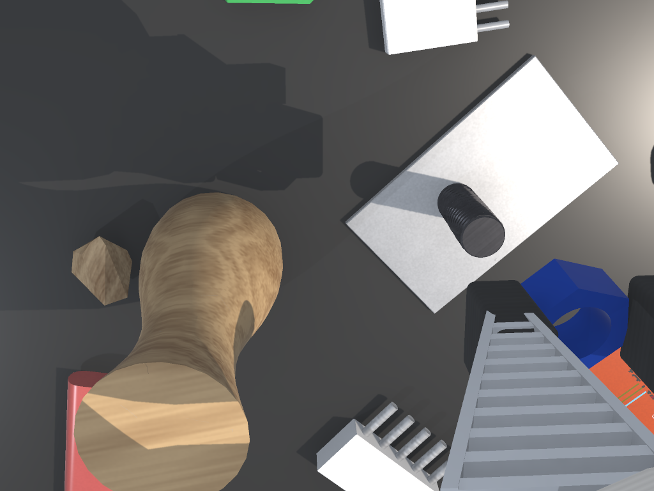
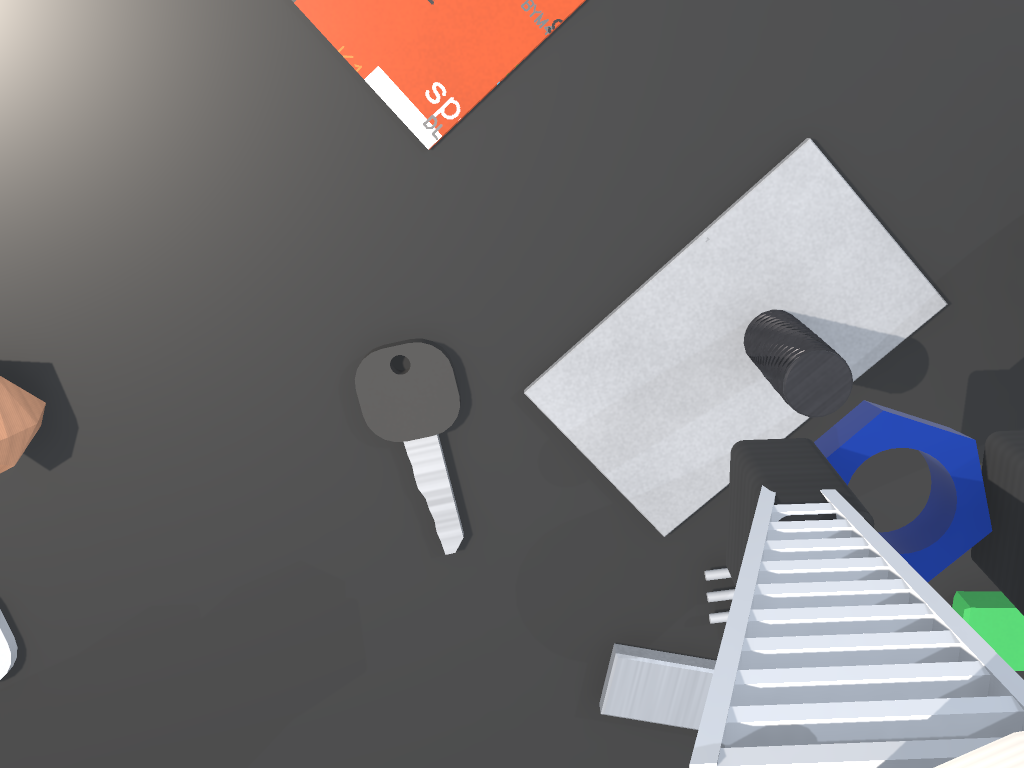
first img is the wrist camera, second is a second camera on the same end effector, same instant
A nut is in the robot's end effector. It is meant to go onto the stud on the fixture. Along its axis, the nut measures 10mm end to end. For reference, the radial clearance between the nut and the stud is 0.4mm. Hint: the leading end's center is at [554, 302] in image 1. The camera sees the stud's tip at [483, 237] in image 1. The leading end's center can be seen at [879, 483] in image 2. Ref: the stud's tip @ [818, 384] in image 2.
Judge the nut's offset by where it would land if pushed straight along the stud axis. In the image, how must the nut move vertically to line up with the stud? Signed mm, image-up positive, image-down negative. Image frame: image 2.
+1.1 mm
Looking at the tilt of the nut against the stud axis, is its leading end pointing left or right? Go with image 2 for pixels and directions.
Right
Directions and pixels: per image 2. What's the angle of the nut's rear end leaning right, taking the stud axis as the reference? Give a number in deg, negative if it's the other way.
-6
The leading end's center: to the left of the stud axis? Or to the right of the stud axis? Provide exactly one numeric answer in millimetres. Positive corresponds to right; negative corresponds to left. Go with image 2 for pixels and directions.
-3.5
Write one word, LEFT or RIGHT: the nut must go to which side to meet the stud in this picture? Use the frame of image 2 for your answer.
RIGHT
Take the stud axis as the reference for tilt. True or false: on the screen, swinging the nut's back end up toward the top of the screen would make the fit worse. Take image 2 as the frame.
True
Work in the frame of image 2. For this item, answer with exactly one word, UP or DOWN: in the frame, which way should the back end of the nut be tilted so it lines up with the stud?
DOWN
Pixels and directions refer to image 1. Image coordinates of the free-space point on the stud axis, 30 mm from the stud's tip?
[520, 286]
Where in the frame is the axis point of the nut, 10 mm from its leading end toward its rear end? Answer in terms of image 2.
[900, 500]
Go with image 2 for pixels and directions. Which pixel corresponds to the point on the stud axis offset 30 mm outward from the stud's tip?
[880, 447]
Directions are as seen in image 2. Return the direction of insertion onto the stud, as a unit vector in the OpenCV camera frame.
[0.00, -0.29, 0.96]
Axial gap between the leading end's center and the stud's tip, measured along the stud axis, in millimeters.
40.1 mm
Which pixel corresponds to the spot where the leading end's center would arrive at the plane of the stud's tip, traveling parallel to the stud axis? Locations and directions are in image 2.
[796, 391]
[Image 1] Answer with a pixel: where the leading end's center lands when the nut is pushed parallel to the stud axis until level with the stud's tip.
[497, 233]
